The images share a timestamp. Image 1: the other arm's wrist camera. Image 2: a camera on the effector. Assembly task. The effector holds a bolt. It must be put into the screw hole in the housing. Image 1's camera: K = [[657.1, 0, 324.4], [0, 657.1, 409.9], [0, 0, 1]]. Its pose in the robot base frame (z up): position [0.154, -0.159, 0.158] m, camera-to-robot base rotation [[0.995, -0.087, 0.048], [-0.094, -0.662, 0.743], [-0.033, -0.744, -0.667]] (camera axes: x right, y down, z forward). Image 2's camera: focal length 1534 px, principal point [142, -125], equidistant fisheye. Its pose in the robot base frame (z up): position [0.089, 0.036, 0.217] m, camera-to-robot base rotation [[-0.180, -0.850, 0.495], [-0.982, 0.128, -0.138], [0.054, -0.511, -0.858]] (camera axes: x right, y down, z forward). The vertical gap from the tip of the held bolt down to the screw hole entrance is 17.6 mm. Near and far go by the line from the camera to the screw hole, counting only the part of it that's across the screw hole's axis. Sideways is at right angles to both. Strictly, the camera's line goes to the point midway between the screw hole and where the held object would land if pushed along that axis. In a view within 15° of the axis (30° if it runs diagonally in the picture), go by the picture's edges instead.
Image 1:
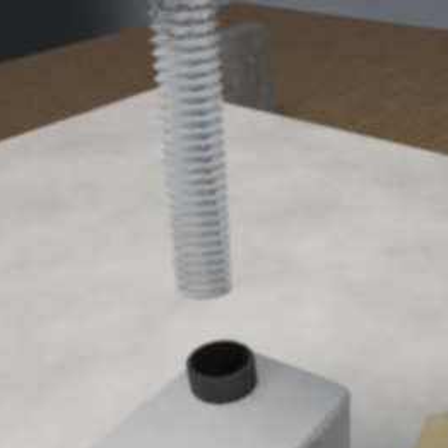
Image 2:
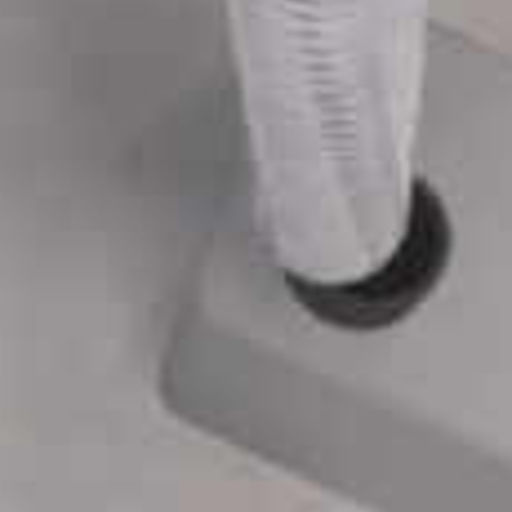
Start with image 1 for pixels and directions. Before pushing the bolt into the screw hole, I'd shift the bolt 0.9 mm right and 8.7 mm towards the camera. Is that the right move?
Not yet. Swing the bolt's tail end 6° left and 8° towards the camera, pivoting on its leading end. Then make that move, and slide it straight in.
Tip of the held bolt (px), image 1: [204, 289]
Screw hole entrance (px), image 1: [219, 359]
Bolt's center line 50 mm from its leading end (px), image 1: [189, 86]
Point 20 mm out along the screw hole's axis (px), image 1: [209, 298]
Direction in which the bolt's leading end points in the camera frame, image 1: [-0.03, 0.84, 0.54]
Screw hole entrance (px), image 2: [372, 233]
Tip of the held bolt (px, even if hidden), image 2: [331, 215]
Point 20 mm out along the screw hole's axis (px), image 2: [408, 176]
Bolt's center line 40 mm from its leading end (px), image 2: [328, 45]
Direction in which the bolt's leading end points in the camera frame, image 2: [0.12, 0.55, 0.83]
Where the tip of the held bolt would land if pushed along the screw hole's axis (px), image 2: [306, 262]
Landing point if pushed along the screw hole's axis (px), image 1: [213, 342]

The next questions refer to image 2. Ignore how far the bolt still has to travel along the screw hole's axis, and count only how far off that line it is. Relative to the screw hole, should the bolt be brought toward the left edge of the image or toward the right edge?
It should be brought toward the right edge.

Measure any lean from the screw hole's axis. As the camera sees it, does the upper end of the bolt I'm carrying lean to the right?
No

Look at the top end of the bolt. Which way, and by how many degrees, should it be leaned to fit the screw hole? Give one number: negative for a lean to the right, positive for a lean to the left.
-10°
